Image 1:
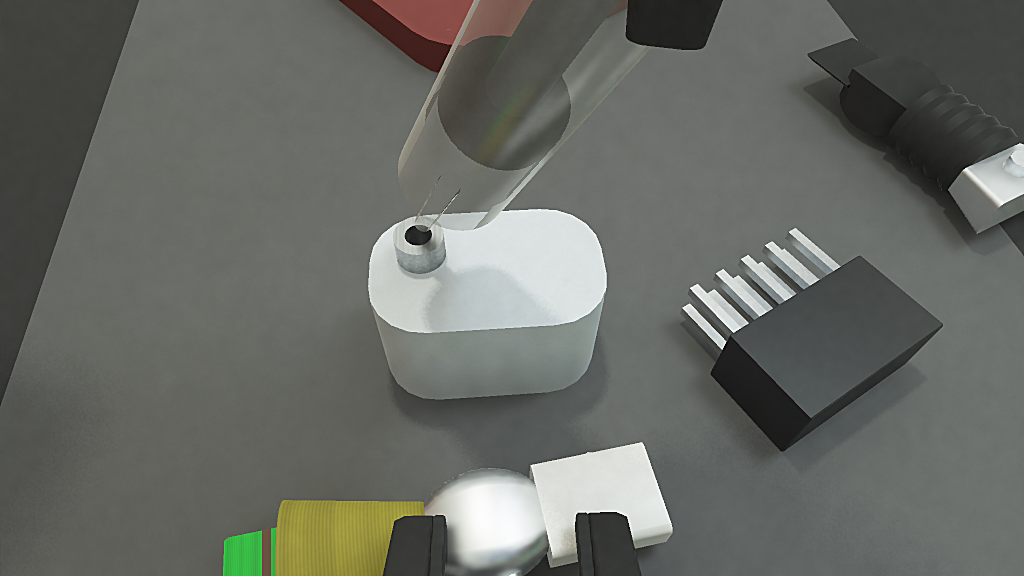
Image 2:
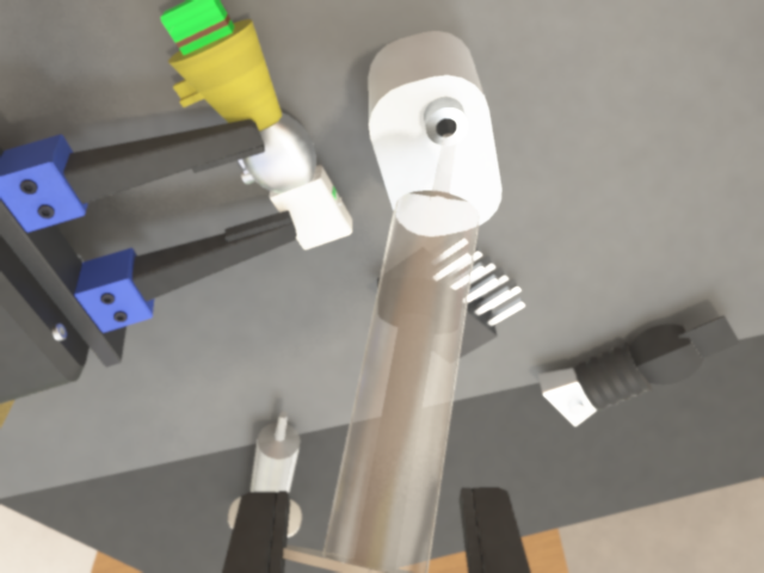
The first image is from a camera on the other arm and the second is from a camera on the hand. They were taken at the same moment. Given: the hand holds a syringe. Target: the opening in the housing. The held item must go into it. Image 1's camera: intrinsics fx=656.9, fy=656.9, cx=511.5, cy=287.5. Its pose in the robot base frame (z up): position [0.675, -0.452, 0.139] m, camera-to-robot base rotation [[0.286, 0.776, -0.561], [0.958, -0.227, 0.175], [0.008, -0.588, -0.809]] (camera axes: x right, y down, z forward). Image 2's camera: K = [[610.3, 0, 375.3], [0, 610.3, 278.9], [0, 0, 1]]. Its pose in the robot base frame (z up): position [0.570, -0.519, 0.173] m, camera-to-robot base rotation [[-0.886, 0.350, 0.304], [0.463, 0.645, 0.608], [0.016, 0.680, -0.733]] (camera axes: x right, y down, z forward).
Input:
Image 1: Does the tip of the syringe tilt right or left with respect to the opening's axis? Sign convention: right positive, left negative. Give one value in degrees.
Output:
-18

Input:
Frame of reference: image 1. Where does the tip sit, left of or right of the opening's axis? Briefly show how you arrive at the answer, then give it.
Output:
Tip at [423, 223], opening at [418, 235]
Gap along the axis ≈ 3.0 mm
Pushed straight in, it lands at [424, 233]
Its miss has a component of 6.5 px right
Scale that way ≈ 5.0 px/mm
Offset = 6.5 / 5.0 = 1.3 mm
Final answer: Right

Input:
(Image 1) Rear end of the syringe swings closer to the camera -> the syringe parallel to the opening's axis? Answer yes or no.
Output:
No
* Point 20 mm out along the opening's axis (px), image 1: [406, 161]
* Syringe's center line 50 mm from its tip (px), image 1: [521, 78]
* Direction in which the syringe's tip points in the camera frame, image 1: [-0.38, 0.29, 0.88]
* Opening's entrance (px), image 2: [446, 127]
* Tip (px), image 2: [450, 138]
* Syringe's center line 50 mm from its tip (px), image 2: [415, 333]
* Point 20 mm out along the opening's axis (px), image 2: [455, 172]
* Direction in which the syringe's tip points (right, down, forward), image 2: [0.19, -0.91, 0.37]
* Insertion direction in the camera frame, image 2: [-0.02, -0.68, 0.73]
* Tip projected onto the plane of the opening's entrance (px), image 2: [448, 131]
